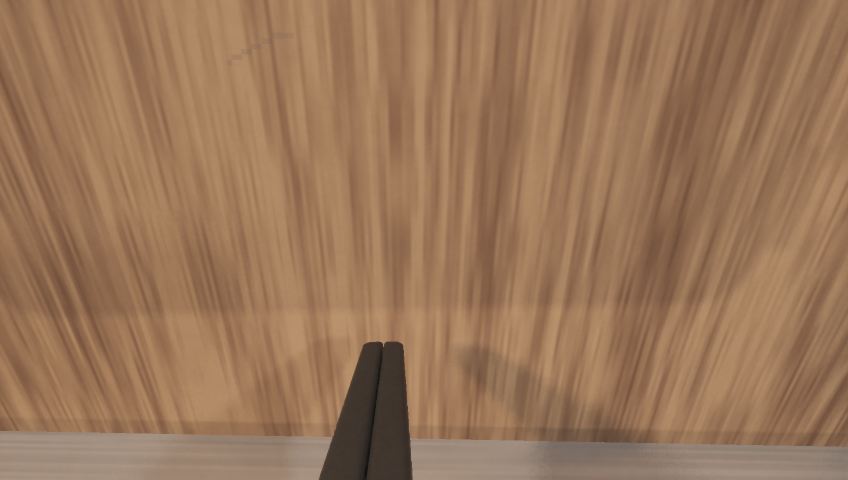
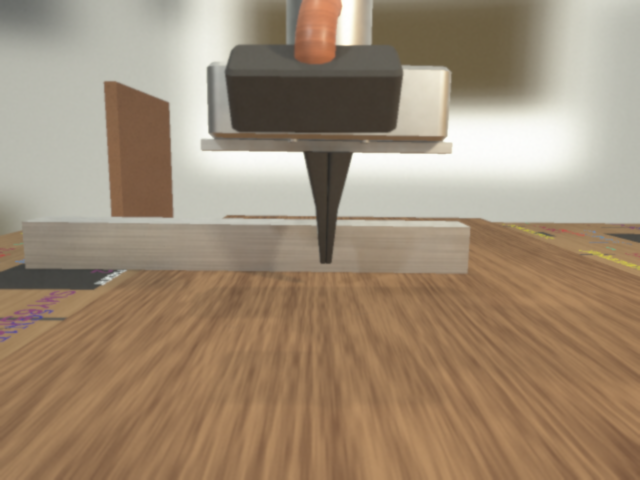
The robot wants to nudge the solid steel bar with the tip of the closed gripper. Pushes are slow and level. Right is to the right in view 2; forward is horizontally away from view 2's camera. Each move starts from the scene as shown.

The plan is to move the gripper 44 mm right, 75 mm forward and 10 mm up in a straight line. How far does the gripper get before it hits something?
About 40 mm

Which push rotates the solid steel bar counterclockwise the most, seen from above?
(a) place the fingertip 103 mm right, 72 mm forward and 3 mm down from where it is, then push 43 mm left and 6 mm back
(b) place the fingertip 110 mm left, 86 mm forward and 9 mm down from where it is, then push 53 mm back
(b)

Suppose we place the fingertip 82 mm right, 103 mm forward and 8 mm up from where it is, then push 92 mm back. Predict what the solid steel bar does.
It slides, and turns clockwise by about 20° (seen from above).

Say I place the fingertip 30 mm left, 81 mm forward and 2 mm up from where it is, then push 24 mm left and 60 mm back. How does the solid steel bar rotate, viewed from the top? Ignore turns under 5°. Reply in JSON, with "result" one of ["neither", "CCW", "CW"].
{"result": "CW"}

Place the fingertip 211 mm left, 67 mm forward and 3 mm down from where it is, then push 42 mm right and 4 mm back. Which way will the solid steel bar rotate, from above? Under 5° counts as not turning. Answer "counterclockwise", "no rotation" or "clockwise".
no rotation

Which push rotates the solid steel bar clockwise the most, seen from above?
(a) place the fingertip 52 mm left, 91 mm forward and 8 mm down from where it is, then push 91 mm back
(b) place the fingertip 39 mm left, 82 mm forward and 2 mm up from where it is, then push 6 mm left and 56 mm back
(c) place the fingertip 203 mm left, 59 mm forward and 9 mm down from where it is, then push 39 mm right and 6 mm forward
(b)

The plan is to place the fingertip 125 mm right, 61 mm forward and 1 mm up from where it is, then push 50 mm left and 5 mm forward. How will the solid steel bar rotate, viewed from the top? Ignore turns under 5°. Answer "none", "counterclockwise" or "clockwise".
none

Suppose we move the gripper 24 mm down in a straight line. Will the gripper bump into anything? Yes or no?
Yes

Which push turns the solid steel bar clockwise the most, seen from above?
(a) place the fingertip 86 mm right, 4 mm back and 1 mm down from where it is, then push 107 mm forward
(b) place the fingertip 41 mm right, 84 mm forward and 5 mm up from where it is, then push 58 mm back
(b)
